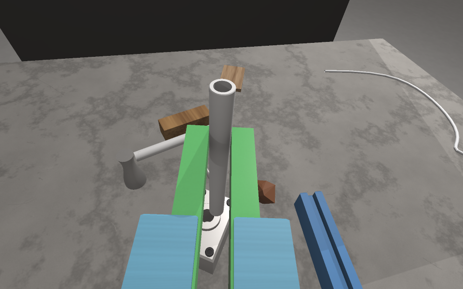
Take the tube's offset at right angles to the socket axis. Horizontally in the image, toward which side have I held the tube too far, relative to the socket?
The right.
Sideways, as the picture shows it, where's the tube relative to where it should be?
Too far right
